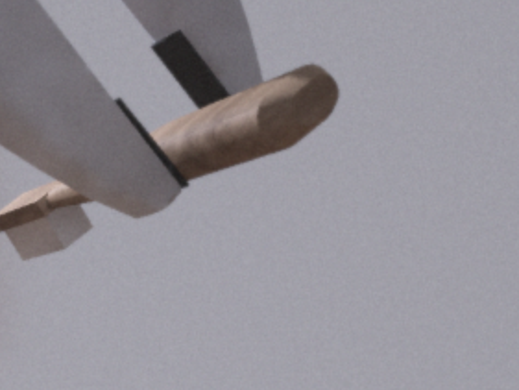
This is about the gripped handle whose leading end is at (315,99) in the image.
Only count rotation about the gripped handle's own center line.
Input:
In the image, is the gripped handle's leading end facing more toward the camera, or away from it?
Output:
Toward
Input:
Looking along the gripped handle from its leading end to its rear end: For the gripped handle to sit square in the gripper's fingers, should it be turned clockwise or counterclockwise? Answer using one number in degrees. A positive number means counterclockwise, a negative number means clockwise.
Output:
10
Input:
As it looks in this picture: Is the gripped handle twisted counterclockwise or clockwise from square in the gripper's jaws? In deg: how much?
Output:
10° clockwise
